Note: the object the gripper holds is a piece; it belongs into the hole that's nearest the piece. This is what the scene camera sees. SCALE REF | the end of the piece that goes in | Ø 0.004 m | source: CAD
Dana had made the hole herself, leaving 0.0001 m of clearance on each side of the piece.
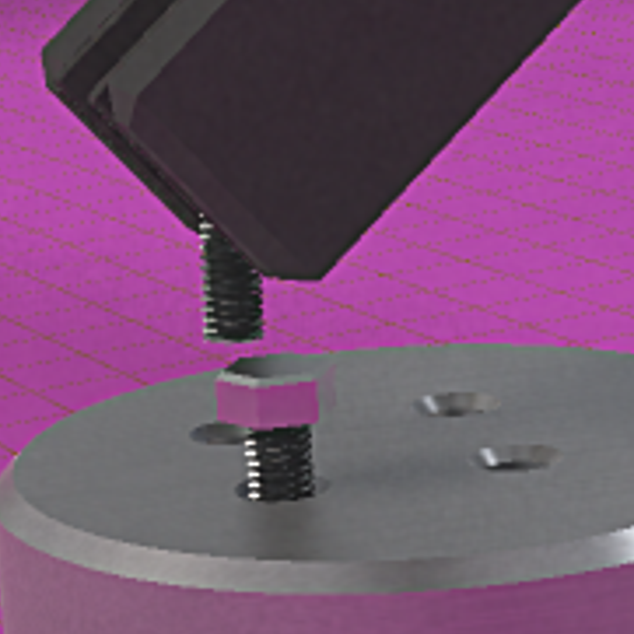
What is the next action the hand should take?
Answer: Swing the piece's top 2° left and 3° toward the camera, pivoting on its tip. Move the piece 3.9 mm away from the camera. Then slide it straight in.
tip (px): (233, 338)
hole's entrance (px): (234, 432)
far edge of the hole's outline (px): (233, 423)
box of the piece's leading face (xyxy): [201, 332, 266, 344]
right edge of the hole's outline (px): (267, 429)
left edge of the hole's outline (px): (201, 434)
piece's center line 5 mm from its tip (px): (231, 258)
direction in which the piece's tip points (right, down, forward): [0.04, 0.97, 0.26]
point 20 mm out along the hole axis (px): (212, 119)
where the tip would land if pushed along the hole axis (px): (241, 448)
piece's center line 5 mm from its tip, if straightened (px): (228, 259)
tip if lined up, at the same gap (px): (226, 324)
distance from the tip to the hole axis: 3.9 mm
